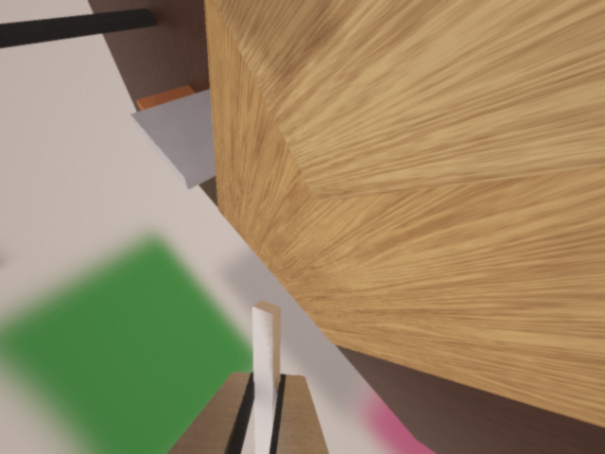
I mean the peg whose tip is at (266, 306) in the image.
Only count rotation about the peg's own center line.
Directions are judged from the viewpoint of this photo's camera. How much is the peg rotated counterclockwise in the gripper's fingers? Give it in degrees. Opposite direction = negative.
-26
